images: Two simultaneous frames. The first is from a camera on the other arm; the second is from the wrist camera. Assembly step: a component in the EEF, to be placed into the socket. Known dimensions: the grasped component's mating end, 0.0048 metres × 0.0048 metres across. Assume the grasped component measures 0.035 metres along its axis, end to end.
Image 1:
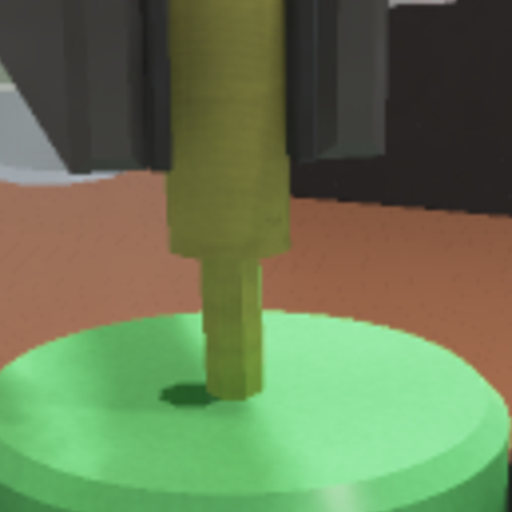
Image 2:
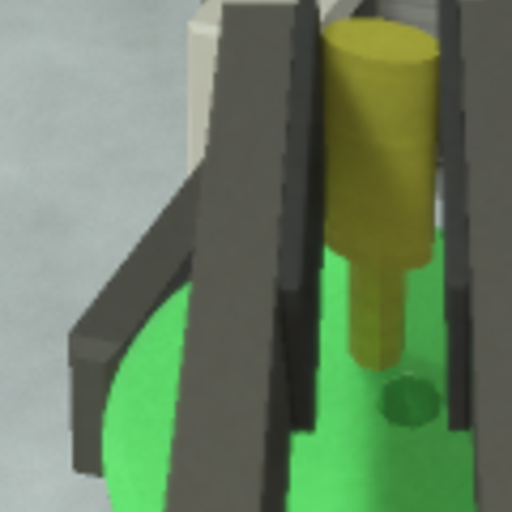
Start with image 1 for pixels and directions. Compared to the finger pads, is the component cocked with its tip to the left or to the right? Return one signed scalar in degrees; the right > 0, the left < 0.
3
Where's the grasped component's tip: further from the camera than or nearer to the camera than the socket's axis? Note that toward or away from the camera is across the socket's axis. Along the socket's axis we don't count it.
nearer
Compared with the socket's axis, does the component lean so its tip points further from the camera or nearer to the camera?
further
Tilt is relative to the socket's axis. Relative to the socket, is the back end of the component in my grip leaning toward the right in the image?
No
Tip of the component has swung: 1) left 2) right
2
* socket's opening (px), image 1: x=192, y=393
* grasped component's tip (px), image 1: x=235, y=387
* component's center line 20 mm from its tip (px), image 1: x=226, y=161
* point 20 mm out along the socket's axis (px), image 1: x=186, y=167
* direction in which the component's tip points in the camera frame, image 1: [0.02, 0.88, 0.47]
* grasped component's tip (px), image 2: x=376, y=351
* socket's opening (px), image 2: x=409, y=400
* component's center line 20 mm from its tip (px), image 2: x=379, y=182
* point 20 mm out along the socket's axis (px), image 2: x=403, y=247
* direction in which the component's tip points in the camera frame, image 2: [-0.01, 0.83, 0.56]
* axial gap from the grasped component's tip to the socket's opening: 1.8 mm
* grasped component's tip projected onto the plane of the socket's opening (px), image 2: x=376, y=364
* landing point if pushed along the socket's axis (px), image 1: x=236, y=407
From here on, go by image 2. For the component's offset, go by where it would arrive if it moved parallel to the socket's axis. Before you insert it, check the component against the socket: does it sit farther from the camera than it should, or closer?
Farther
